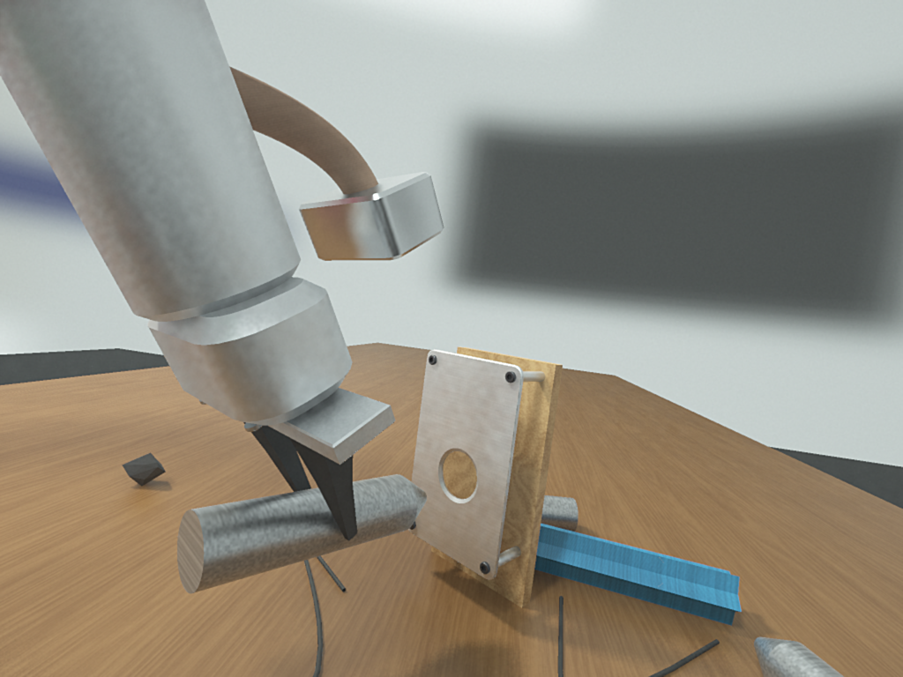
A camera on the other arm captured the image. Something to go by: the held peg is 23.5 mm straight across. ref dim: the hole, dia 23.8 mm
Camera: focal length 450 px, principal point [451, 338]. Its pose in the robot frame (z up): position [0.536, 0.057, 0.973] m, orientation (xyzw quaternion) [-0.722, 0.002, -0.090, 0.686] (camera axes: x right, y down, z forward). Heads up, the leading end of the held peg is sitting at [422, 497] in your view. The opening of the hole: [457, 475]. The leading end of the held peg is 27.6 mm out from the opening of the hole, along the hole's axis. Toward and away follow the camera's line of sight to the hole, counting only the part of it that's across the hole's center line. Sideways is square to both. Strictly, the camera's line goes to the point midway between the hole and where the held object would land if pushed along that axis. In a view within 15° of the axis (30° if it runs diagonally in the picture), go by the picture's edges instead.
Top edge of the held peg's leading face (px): [421, 490]
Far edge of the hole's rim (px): [441, 479]
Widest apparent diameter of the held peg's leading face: 14 px
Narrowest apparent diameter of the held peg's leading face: 9 px
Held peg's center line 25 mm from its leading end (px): [378, 507]
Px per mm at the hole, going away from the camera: 1.5
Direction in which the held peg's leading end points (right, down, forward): [0.68, 0.09, 0.73]
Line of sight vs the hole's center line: 43 deg
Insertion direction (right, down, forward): [0.67, 0.06, 0.74]
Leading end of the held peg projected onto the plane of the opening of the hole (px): [462, 485]
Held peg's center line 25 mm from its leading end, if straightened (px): [378, 509]
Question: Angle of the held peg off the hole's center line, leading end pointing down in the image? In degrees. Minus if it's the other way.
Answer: 2
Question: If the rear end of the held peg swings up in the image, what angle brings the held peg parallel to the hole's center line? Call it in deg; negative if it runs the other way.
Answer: -2
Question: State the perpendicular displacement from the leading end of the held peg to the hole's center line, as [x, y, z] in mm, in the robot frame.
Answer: [-2.4, 2.9, 4.0]
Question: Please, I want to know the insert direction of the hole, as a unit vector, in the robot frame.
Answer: [0.77, 0.64, 0.00]
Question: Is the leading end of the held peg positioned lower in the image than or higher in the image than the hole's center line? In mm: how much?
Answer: 5 mm lower
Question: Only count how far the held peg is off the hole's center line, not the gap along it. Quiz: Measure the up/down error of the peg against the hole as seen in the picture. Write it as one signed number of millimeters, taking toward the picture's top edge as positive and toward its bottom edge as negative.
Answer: -5 mm
